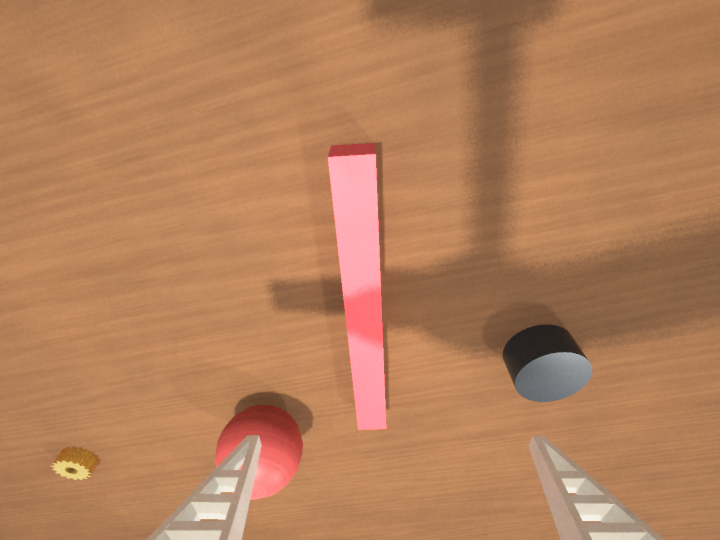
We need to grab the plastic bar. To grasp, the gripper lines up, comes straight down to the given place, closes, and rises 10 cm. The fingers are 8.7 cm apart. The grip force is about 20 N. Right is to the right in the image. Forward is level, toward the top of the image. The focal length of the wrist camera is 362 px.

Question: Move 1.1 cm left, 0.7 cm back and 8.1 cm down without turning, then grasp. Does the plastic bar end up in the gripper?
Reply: Yes

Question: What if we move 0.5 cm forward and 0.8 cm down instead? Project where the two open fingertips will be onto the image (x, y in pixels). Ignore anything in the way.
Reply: [263, 409] and [524, 410]

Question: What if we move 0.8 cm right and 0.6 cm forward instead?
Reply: [282, 429] and [561, 429]
